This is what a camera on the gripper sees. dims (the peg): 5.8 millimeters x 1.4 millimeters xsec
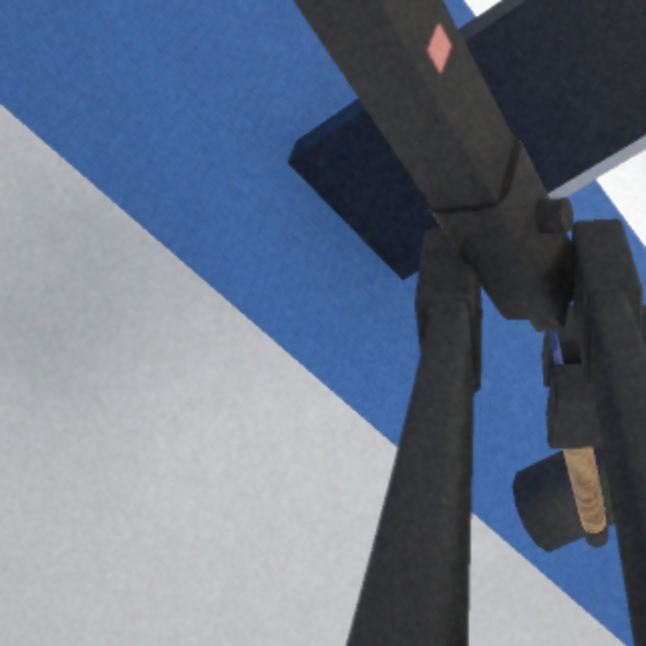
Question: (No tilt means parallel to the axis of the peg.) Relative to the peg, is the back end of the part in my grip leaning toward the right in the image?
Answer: No

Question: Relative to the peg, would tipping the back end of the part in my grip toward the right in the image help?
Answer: Yes

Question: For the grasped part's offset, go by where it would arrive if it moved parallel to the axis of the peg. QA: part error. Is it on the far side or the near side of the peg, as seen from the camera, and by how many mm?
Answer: Near side, 1.0 mm

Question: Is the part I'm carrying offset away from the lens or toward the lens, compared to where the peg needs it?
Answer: It's offset toward the lens.

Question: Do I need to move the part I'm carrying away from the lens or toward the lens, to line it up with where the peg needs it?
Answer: I need to move it away from the lens.

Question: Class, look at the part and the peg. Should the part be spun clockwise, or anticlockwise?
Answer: anticlockwise

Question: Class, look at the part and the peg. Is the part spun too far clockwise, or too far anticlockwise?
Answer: clockwise

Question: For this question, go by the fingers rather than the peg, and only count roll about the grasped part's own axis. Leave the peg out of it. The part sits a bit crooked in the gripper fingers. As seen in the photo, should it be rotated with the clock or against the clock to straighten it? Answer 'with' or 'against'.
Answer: against

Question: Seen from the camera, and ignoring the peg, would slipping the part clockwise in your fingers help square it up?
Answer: No

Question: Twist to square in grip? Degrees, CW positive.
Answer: -15°

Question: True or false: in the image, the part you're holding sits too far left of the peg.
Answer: False
